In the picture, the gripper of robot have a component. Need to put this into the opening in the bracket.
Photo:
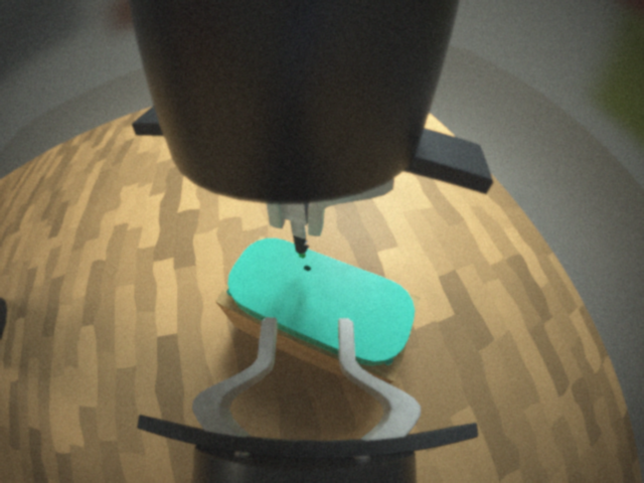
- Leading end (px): (302, 256)
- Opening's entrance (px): (307, 268)
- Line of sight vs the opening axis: 31 degrees
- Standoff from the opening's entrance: 12 mm
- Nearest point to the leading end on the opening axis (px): (306, 256)
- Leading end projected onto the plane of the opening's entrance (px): (302, 267)

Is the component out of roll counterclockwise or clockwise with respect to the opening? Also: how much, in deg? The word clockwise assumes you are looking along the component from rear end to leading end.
Can't tell exactly from this view: somewhere between 21 degrees clockwise and 18 degrees counterclockwise. A closer look or another angle would help.

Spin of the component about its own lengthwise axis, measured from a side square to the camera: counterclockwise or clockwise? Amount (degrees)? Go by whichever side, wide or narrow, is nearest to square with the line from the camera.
Can't tell exactly from this view: probably between 58 degrees clockwise and 19 degrees clockwise. I'd look again from closer, or from another side.

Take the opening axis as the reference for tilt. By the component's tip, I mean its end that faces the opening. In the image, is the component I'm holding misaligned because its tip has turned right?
Yes

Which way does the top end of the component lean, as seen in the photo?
Left

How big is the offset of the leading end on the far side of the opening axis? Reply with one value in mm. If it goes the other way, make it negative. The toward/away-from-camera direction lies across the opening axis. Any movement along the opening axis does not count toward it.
0

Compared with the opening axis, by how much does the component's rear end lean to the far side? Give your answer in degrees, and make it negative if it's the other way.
1

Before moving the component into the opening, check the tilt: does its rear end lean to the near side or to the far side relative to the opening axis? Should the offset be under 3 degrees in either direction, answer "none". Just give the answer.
none

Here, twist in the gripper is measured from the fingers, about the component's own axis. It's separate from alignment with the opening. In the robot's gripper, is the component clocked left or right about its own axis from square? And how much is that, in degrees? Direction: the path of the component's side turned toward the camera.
Unclear from this view: somewhere between 23 degrees left and 16 degrees right. I'd look again from closer, or from another side.

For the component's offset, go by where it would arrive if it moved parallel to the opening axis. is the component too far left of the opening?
yes

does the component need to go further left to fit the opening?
no
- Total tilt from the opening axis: 3 degrees
